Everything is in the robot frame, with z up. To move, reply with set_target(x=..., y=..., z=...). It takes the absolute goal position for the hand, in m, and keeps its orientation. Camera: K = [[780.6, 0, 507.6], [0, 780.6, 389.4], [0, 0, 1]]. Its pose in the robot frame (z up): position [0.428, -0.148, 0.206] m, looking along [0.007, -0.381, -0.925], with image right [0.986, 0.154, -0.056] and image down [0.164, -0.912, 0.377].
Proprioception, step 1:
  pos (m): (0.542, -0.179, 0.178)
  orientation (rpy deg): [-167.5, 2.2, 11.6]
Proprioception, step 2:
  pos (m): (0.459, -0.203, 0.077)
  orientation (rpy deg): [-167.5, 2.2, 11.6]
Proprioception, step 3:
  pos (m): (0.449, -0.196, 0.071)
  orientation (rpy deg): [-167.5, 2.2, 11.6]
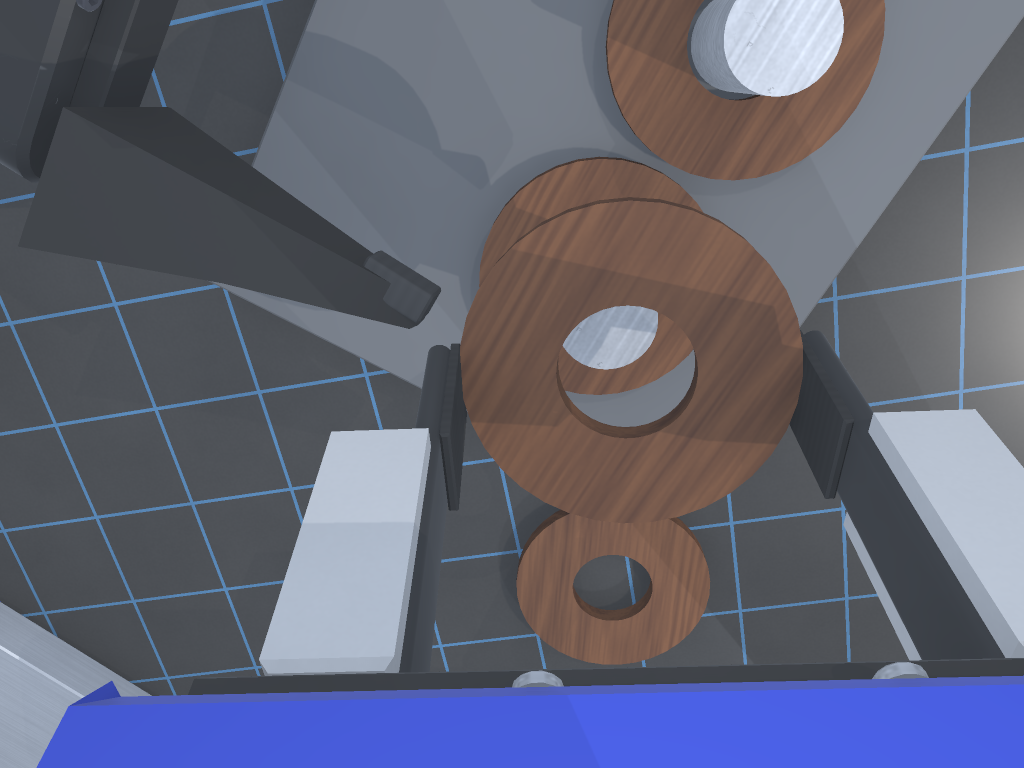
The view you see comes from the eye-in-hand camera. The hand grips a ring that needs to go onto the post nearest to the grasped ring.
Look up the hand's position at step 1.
(0.542, -0.179, 0.178)
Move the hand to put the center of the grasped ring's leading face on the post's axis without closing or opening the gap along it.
set_target(x=0.447, y=-0.196, z=0.071)
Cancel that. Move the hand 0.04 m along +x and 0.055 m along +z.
set_target(x=0.489, y=-0.196, z=0.126)
